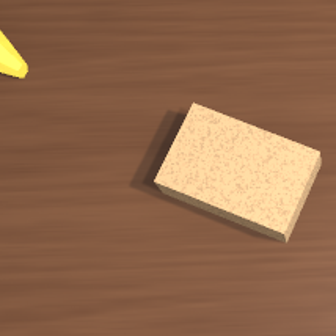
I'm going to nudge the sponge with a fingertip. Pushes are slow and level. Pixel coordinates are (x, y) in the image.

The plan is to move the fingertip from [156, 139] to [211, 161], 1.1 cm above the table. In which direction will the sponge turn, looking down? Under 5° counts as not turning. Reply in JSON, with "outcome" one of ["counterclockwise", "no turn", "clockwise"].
{"outcome": "no turn"}

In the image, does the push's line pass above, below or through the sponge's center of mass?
Through it

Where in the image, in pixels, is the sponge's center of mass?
[240, 173]
